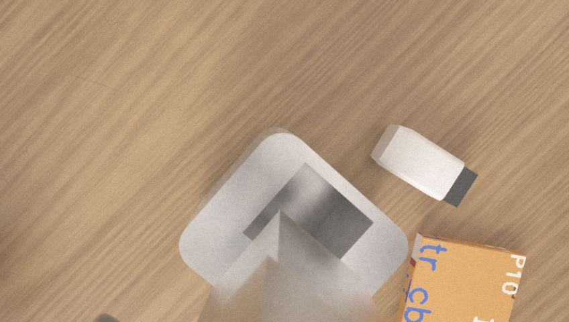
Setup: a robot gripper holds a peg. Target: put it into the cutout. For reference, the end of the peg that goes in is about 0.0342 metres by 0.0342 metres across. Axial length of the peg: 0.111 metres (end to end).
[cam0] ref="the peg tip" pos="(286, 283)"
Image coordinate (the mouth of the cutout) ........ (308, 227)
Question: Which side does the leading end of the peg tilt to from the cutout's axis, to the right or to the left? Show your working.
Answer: Leading end at (286, 283)
20 mm back along its center line: (286, 310)
If it were straight, that would be at (291, 314)
The difference has a component of 3.8 px to the left
At about 3.65 px/mm, that's 3.8 / 3.65 = 1.0 mm
Its tail end leans asin(1.0 / 20) = 3° that way, so its leading end points to the right
So: right
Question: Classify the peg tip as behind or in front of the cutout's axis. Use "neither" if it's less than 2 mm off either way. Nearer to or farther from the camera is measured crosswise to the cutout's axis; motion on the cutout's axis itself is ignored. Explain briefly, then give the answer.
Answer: Leading end at (286, 283), cutout at (308, 227)
Gap along the axis ≈ 21.1 mm
Pushed straight in, it lands at (281, 259)
Its miss has a component of 22.3 px away from the viewer
Scale that way ≈ 2.57 px/mm
Offset = 22.3 / 2.57 = 8.7 mm
So: behind
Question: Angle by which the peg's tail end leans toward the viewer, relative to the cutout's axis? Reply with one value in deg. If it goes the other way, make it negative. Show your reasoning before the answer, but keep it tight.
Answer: If it were straight, the peg would be seen about 25° from end-on
It's seen about 21° from end-on
Its tail end leans 25 - 21 = 4° toward the viewer, so its leading end points away from the viewer
So: +4
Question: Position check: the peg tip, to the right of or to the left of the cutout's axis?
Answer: left
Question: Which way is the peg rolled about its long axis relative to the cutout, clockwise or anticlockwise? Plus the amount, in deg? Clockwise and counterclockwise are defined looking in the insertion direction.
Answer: 1° anticlockwise
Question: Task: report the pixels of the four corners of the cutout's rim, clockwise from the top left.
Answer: (305, 162), (373, 222), (312, 290), (242, 232)
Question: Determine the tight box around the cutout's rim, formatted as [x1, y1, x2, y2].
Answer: [242, 162, 373, 290]
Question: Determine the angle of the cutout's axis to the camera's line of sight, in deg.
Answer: 18
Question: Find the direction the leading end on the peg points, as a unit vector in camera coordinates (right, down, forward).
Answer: [0.00, -0.07, 1.00]
